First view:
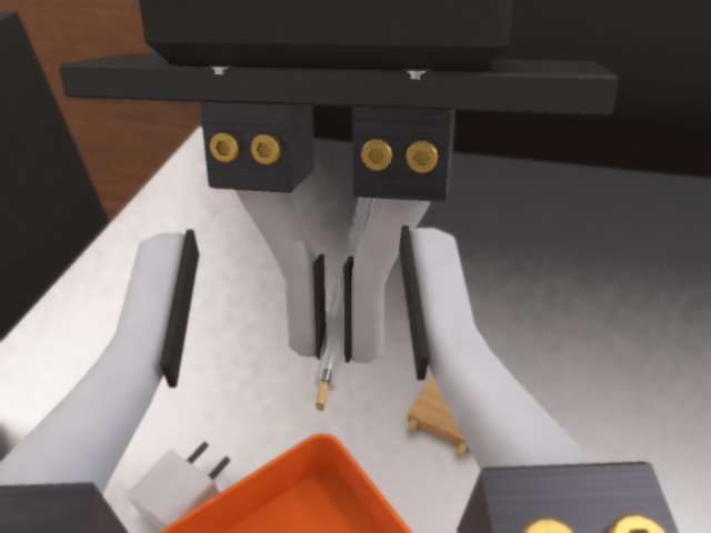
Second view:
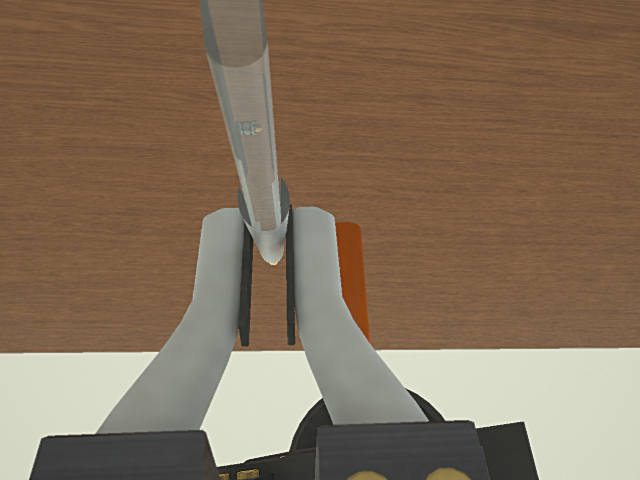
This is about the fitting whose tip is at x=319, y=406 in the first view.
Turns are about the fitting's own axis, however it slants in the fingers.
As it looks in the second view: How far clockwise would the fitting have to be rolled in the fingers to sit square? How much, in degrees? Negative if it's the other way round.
+6

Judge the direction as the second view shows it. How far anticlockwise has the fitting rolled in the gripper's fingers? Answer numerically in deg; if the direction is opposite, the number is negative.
+6
